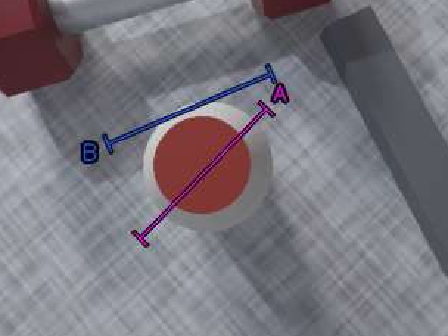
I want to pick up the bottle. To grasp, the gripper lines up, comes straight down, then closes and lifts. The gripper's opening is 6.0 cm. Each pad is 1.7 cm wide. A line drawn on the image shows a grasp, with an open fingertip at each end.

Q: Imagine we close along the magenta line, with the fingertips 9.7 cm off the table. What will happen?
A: It's held firmly, and lifts cleanly.
